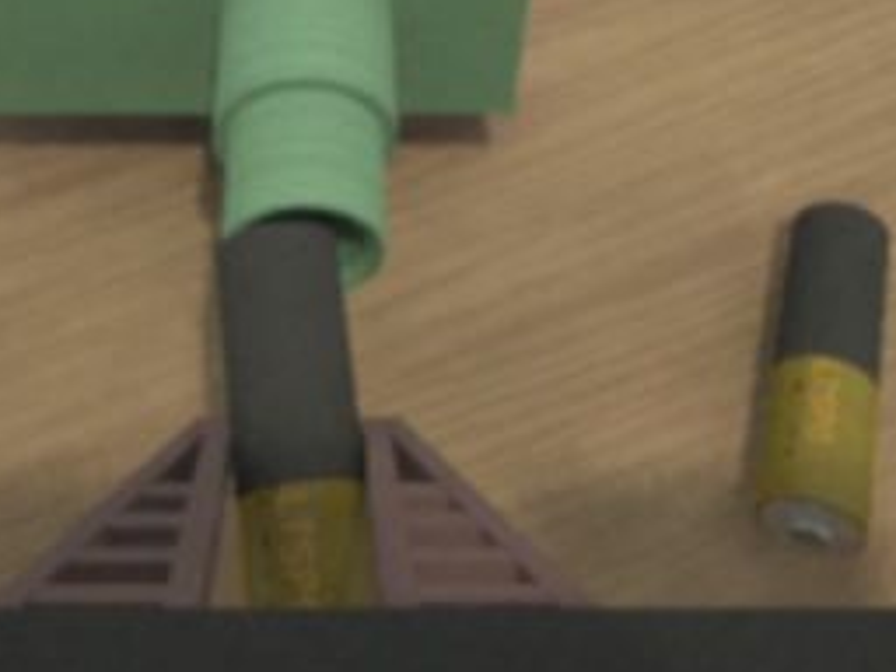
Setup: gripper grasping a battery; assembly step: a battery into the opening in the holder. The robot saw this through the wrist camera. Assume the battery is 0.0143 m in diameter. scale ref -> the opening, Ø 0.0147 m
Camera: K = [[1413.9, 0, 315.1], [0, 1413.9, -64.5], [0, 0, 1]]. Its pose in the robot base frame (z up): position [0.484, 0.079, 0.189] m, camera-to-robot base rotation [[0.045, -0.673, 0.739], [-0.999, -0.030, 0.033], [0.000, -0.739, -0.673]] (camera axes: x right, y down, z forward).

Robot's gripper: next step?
Swing the battery's rear end 7° left and 15° towards the camera, pivoting on its tip. Shift the battery 3.5 mm right and 5.9 mm away from the camera. Then push it straight in.

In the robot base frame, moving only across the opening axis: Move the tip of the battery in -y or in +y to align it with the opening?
-y

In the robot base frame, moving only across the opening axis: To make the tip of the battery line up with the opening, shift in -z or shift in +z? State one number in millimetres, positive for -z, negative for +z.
6.0

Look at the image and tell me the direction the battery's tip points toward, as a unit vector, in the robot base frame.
[0.95, 0.16, 0.26]

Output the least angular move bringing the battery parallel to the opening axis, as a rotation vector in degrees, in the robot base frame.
[-1, 15, -7]

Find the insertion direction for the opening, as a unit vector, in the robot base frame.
[1.00, 0.05, 0.00]

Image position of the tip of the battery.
(275, 242)

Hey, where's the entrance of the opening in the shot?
(304, 252)

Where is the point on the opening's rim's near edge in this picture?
(305, 216)

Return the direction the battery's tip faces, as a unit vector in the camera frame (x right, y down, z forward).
[-0.12, -0.84, 0.54]

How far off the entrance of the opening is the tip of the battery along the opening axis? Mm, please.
2.9 mm

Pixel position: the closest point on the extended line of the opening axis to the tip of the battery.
(304, 272)

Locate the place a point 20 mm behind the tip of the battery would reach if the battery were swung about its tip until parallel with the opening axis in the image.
(271, 398)

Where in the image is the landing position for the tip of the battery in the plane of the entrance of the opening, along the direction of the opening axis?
(276, 222)
